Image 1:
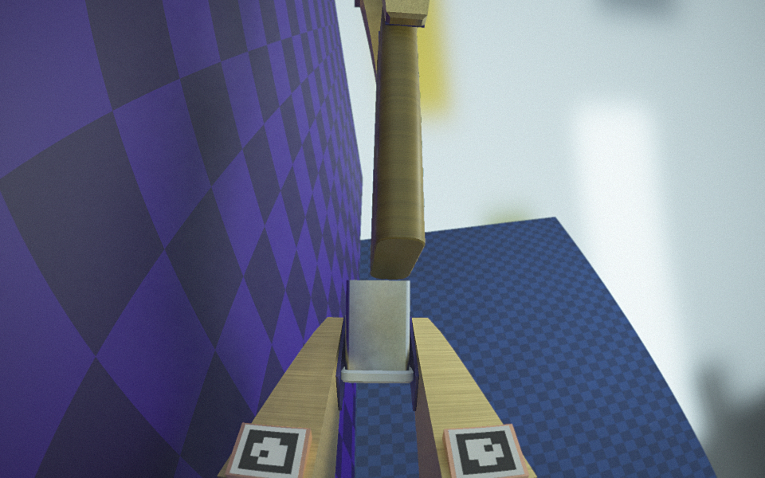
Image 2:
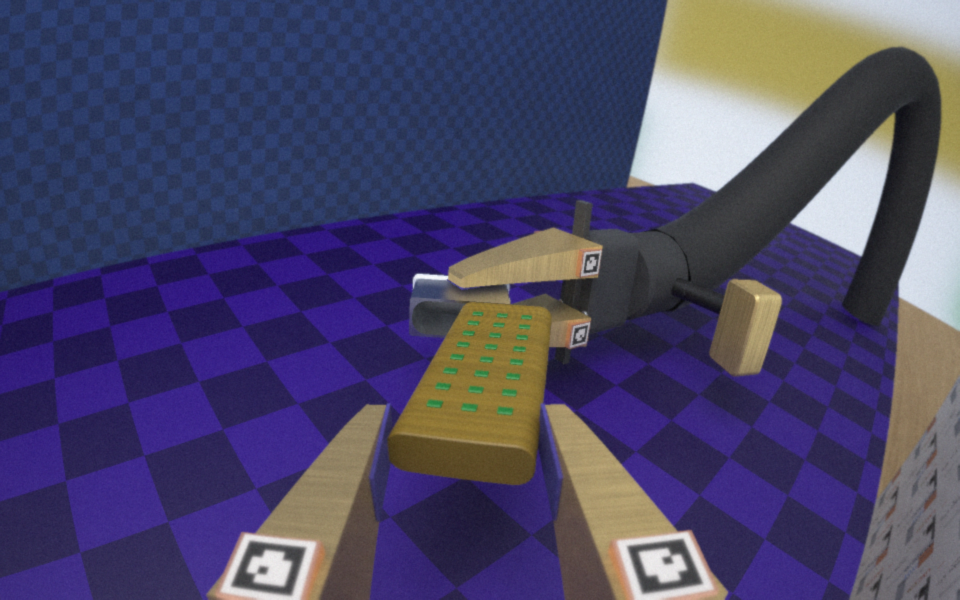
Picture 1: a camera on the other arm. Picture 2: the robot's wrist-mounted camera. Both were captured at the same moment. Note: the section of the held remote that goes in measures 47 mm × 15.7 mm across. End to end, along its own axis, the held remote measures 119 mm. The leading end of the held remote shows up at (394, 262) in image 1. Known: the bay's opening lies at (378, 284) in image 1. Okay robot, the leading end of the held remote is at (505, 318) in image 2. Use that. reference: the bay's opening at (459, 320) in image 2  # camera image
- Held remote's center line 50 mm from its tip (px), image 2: (491, 361)
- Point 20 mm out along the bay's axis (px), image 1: (379, 236)
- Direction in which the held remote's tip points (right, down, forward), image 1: [-0.02, 0.93, -0.36]

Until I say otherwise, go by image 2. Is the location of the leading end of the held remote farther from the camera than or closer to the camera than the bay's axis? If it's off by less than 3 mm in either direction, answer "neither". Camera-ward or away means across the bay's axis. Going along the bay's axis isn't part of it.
neither

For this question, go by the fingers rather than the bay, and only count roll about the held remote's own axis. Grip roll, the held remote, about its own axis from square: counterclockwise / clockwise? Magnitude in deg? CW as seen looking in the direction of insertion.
0°
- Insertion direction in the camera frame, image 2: [-0.03, -0.36, 0.93]

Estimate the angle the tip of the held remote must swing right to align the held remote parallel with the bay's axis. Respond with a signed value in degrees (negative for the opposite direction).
-11

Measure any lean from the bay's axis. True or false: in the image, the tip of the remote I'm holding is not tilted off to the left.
True
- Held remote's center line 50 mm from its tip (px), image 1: (395, 144)
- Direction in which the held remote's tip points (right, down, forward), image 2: [0.17, -0.33, 0.93]

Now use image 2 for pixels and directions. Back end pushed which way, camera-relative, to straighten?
Away from the camera.

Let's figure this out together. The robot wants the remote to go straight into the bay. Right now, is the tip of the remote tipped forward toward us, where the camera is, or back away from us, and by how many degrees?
Back away from us, 2 degrees.
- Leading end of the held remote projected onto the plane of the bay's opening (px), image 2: (505, 313)
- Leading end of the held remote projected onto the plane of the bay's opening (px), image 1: (394, 281)

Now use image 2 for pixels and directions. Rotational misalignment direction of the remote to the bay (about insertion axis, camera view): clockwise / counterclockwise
counterclockwise

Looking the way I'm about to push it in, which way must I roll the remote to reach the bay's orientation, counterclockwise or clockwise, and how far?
Clockwise, 4°.
